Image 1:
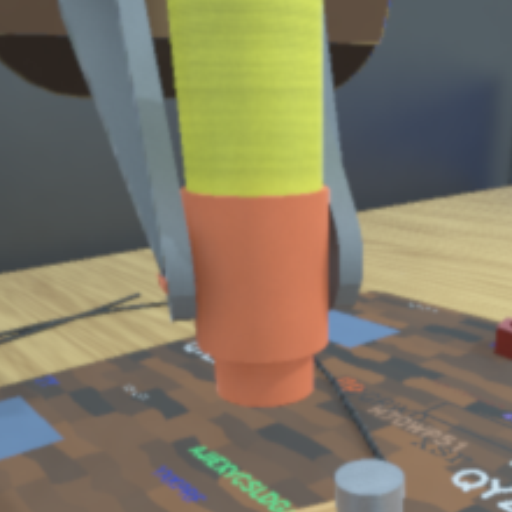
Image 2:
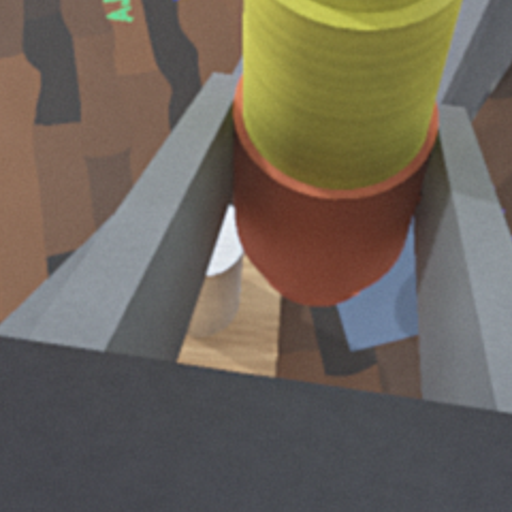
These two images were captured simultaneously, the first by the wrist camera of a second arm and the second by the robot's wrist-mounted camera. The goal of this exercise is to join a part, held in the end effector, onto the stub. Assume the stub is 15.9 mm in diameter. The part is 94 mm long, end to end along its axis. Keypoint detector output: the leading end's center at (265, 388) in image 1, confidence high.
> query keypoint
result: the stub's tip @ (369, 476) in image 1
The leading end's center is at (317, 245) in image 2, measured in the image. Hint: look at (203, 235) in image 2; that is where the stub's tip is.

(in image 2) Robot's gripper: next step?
Swing the part's back end 2 degrees right, pivoting on its leading end. Move the part 20 mm left and 10 mm away from the camera. Then slide it straight on.
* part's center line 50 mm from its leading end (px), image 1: (251, 121)
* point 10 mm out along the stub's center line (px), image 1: (369, 437)
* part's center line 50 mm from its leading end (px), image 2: (343, 57)
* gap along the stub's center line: 21 mm
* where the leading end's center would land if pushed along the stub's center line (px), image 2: (305, 299)
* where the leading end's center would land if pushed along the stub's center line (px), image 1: (273, 473)
